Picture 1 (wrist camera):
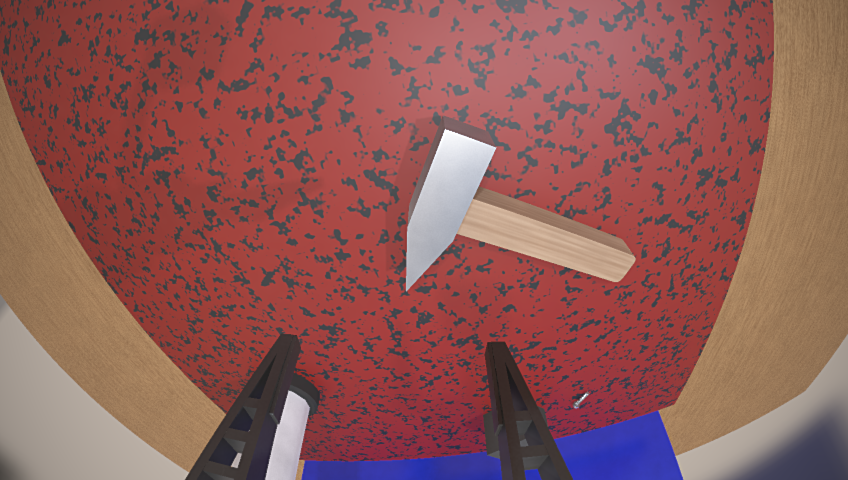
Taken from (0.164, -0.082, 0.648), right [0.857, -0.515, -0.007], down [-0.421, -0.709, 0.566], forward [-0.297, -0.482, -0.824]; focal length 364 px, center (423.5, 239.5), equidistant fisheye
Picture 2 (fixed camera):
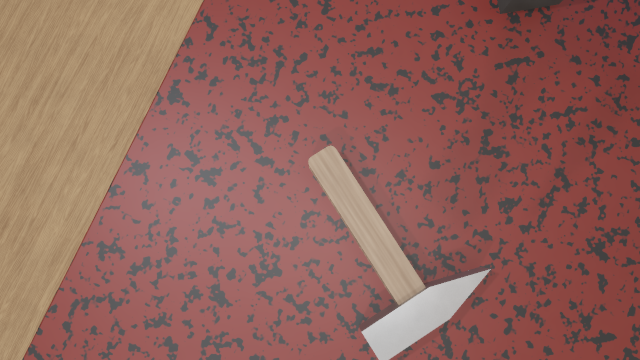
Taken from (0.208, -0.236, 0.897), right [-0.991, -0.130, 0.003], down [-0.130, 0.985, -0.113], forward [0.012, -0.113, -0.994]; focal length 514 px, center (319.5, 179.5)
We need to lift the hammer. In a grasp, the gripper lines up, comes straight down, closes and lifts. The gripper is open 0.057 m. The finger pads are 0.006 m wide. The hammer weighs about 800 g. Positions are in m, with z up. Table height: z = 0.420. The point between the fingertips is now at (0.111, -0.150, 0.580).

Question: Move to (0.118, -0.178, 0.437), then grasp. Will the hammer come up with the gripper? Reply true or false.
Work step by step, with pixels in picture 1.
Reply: Open fingertips: (397, 190) and (484, 192)
Their height above the table: 0.017 m
Way in: clear.
The fingers overlap it by 0.014 m from their tips.
Width at the pads: 0.034 m
Once gripped, the pads press on it about 20° from head-on.
Weight: about 800 g
Center of mass: (449, 200), 0.008 m horizontally from the middle of where it's gripped
The pads can hold that.
Answer: true
